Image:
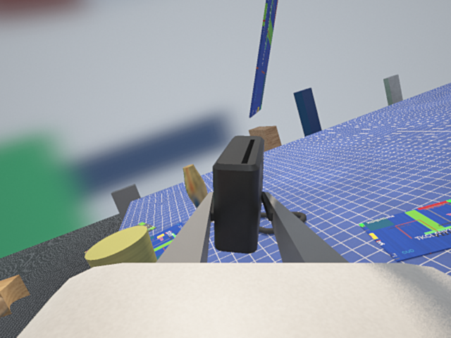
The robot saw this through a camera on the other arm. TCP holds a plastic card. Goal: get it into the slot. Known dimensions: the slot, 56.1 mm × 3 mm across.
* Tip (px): [256, 113]
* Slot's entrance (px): [249, 149]
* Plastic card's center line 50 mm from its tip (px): [272, 5]
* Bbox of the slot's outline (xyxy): [240, 139, 255, 163]
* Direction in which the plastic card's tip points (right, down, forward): [-0.12, 0.95, 0.30]
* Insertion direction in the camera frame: [0.01, 0.95, 0.31]
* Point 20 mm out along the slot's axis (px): [249, 113]
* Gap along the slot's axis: 21.2 mm
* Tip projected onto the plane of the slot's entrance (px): [255, 152]
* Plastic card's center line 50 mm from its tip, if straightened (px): [258, 4]
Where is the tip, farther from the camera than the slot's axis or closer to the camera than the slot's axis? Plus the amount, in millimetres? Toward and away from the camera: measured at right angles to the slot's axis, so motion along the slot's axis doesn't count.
Unclear from this view: probably between 14.0 mm closer and 4.0 mm closer. A closer look or another angle would help.
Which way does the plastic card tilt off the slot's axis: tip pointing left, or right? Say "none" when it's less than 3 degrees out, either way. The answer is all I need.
Left
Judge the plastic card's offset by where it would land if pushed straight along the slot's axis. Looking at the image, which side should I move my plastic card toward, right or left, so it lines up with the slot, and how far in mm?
Left, 3.3 mm
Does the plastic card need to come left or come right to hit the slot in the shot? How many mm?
Left, 3.3 mm
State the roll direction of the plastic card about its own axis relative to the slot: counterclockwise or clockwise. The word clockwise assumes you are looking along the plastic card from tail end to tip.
Clockwise
